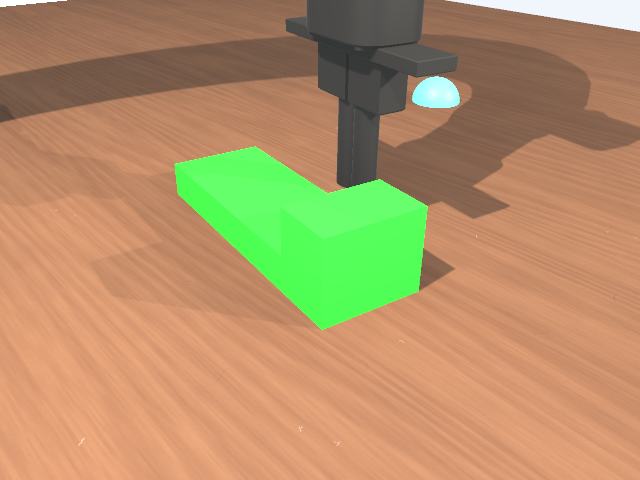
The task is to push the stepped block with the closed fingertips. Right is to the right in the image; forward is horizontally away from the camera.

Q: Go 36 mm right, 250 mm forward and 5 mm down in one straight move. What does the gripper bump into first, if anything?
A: Nothing
